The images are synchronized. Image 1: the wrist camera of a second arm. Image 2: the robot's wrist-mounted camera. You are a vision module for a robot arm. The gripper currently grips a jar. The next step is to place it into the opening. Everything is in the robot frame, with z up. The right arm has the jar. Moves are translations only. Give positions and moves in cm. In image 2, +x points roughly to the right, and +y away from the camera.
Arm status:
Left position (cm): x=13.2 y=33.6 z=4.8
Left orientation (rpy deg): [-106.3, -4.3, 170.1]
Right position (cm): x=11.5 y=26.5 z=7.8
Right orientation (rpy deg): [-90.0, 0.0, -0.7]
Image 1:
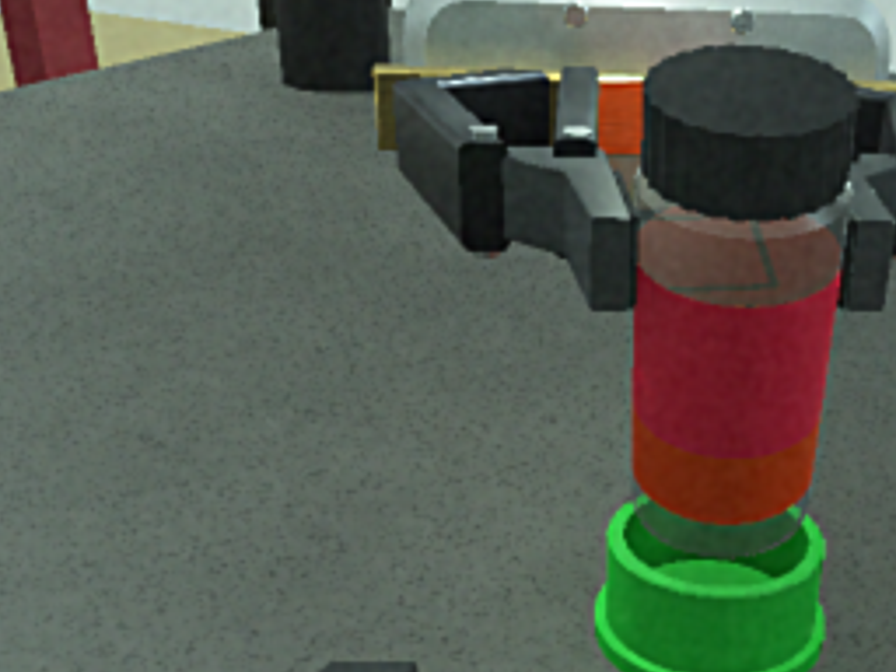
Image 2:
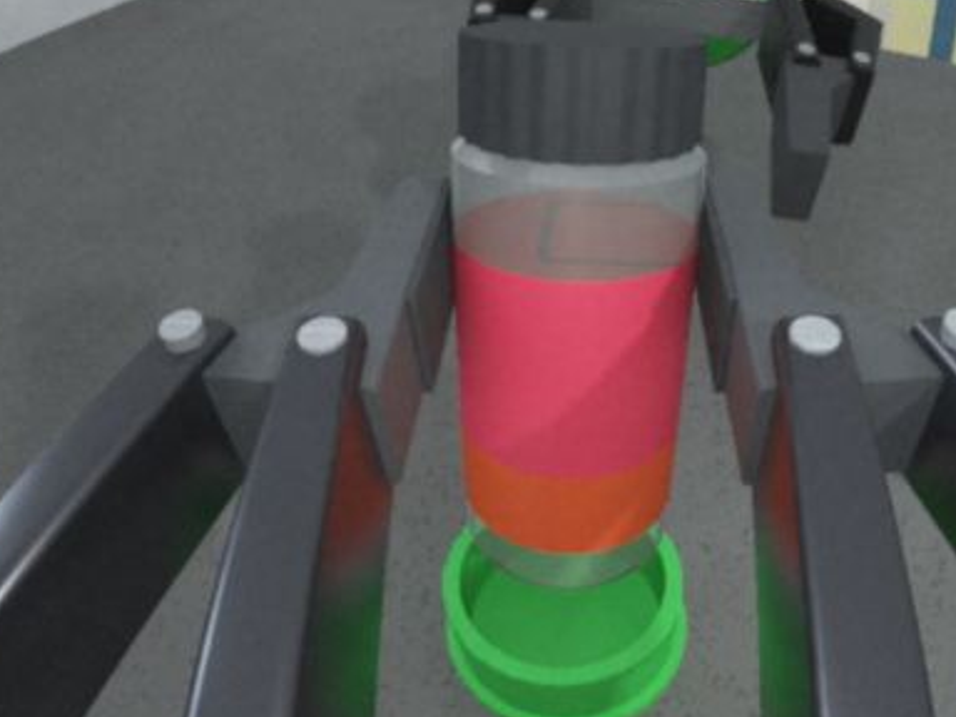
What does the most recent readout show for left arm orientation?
[-106.3, -4.3, 170.1]
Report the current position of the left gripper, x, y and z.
x=13.2 y=33.6 z=4.8
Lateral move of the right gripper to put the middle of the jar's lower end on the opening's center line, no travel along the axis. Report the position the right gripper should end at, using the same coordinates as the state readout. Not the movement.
x=11.4 y=26.1 z=7.8
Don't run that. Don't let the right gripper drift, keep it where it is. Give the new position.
x=11.5 y=26.5 z=7.8
